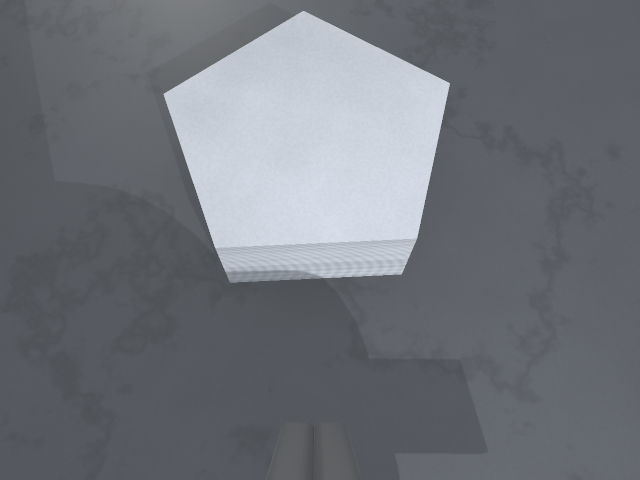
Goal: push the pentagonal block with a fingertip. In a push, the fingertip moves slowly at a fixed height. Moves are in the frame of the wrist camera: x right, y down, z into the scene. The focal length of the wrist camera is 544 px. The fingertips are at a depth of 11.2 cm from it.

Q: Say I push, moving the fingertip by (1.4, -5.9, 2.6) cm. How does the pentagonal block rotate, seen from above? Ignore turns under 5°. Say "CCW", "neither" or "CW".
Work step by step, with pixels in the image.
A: The push goes from (314, 436) to (371, 166).
In the image, it goes mostly up.
The center of mass is at (310, 153).
The push's line passes right of the center of mass.
Pushing up, right of the center of mass, turns it counterclockwise.
Answer: CCW
